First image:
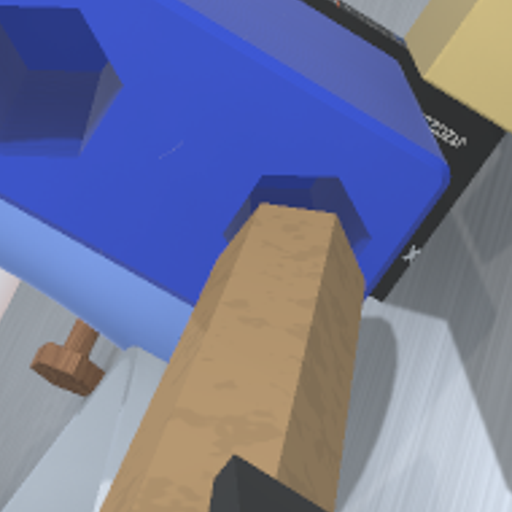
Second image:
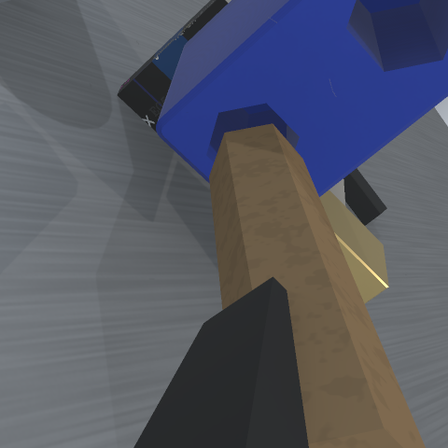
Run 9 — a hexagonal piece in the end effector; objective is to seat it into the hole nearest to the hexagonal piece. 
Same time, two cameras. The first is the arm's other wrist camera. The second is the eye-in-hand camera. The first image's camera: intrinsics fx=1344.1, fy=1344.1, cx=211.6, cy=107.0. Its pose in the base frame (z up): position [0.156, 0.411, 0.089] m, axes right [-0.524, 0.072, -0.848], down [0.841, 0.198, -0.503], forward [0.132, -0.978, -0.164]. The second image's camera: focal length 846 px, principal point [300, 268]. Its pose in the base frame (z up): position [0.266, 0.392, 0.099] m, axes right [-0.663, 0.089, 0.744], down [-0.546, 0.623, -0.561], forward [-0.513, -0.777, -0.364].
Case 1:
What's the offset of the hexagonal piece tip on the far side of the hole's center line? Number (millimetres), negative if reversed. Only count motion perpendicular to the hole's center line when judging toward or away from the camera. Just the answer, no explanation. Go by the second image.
-2
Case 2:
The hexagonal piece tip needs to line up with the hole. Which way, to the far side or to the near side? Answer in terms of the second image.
Far side
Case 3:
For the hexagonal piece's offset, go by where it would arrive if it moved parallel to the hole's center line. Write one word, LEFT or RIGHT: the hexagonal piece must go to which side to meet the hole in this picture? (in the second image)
LEFT
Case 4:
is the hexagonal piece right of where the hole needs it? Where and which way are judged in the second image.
yes
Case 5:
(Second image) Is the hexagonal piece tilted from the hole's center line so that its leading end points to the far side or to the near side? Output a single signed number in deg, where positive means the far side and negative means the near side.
+8
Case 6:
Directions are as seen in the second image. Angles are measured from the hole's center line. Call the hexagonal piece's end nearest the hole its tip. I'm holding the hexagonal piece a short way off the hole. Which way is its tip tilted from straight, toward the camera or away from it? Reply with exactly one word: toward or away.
away
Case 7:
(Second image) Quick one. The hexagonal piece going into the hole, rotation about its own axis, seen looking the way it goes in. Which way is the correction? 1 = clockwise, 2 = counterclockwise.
2
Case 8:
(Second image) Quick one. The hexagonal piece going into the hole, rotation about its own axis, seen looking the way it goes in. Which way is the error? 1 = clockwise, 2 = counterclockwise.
1
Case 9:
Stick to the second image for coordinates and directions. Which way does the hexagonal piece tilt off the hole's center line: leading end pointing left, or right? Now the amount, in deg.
7° left
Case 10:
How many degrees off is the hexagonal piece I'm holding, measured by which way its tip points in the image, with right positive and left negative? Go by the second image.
-7°
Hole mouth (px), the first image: [297, 236]
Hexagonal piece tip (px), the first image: [291, 270]
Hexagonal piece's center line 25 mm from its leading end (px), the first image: [269, 341]
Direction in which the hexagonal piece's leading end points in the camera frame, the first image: [0.16, -0.22, 0.96]
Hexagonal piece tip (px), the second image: [256, 167]
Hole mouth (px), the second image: [252, 146]
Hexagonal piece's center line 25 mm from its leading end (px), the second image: [267, 211]
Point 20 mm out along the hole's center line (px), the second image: [247, 187]
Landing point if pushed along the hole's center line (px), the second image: [258, 140]
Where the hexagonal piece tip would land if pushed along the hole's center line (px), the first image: [285, 230]
